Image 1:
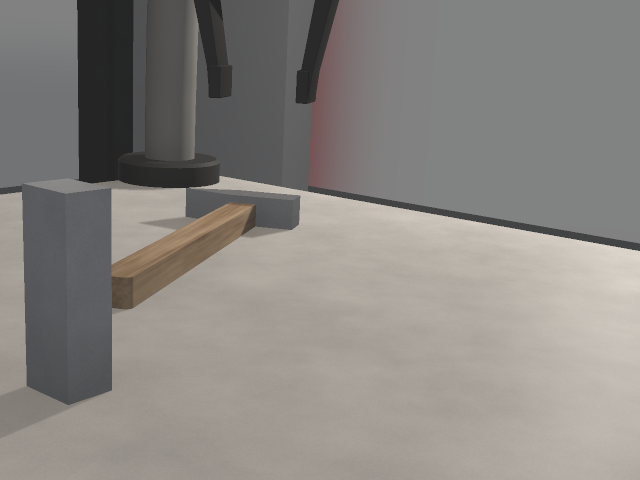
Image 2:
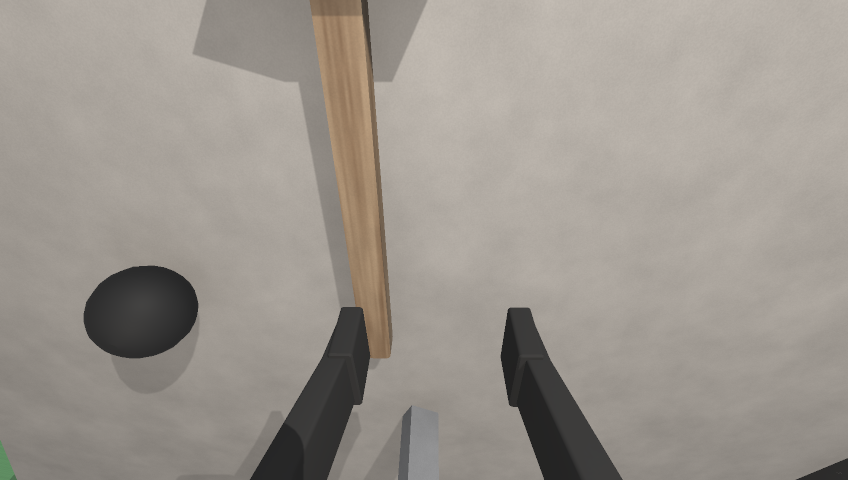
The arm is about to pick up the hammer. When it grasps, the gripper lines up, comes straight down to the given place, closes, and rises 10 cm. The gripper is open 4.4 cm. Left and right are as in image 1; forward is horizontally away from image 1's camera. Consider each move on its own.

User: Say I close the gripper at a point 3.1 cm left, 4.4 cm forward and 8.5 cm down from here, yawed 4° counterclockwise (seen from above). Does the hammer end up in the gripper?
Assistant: Yes

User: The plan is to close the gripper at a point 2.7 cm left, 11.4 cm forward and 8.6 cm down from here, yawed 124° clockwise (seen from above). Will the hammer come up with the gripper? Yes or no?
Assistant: Yes

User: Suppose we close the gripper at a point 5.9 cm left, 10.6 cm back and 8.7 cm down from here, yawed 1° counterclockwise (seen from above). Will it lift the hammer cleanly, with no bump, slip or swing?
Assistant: No.

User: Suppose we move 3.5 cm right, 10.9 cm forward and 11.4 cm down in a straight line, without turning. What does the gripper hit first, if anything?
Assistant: The hammer

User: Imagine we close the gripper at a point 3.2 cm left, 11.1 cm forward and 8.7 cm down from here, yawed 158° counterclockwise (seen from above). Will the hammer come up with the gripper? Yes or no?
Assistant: No

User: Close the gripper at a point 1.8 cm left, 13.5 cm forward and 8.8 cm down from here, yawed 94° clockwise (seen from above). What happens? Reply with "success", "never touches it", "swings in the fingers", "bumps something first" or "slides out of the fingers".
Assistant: bumps something first

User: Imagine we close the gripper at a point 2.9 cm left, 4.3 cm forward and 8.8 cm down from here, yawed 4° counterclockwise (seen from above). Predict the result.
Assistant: It's held firmly, and lifts cleanly.

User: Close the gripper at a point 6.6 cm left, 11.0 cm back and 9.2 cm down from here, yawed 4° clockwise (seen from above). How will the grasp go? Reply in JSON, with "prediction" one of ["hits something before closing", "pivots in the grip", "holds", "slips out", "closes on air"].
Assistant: {"prediction": "pivots in the grip"}
